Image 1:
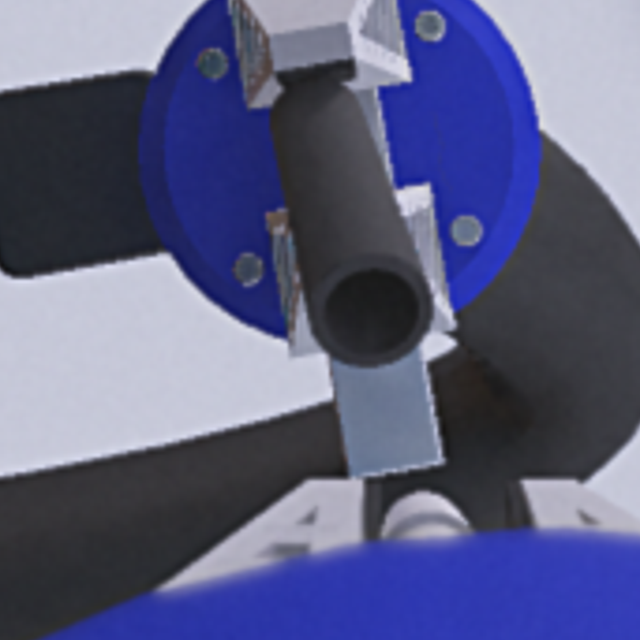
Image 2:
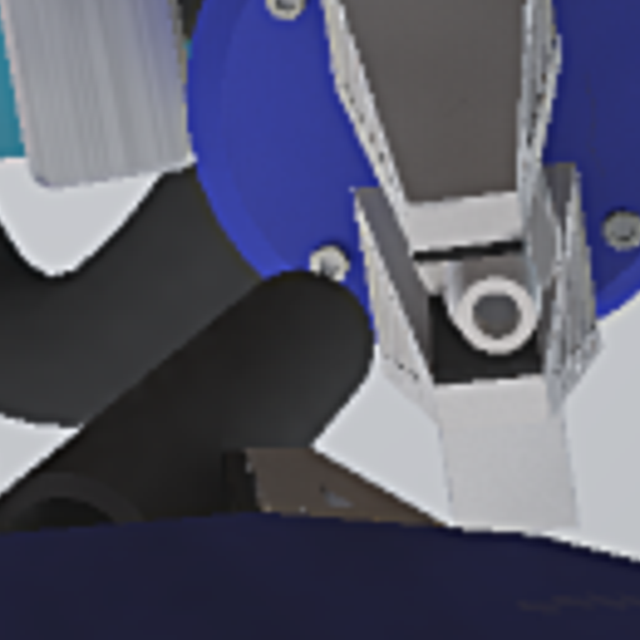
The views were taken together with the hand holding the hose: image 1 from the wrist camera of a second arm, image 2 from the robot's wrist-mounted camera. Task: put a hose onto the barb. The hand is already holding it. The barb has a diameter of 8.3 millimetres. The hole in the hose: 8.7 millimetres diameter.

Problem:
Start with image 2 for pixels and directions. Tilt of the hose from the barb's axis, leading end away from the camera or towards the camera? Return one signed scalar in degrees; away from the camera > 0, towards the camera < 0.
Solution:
2

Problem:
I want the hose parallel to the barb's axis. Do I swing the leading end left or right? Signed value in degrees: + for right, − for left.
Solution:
-11

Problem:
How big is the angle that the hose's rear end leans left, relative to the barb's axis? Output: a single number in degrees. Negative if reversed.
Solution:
11
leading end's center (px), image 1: (371, 312)
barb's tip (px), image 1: (422, 529)
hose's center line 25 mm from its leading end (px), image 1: (342, 209)
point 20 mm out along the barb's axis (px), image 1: (402, 446)
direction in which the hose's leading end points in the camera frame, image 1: [0.14, 0.33, -0.93]
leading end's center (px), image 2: (304, 339)
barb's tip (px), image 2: (496, 315)
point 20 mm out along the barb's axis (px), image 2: (507, 387)
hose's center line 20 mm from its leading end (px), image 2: (237, 406)
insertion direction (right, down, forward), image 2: [0.18, -0.10, 0.98]
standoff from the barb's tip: 0.013 m
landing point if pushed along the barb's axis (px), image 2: (312, 297)
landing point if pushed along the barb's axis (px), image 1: (382, 354)

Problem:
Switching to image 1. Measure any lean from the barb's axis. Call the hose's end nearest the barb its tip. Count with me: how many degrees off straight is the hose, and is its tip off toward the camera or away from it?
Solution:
11 degrees, away from the camera.

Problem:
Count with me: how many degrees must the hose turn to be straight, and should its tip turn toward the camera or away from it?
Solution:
11 degrees, toward the camera.
